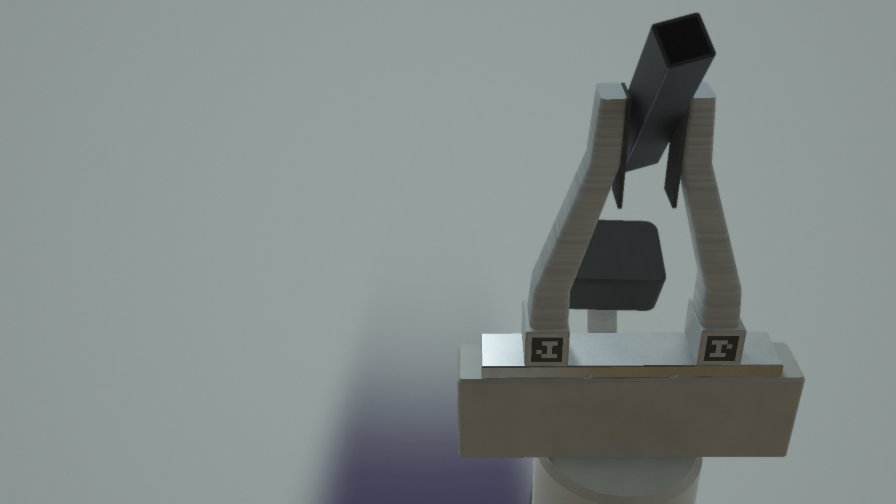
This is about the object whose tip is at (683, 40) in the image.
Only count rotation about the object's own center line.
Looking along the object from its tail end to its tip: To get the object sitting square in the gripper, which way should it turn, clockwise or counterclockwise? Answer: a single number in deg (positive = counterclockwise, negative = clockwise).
15.7
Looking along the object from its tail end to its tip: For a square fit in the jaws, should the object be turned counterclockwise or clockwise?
counterclockwise
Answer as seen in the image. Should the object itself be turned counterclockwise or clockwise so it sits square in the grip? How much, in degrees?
clockwise, 15.7°
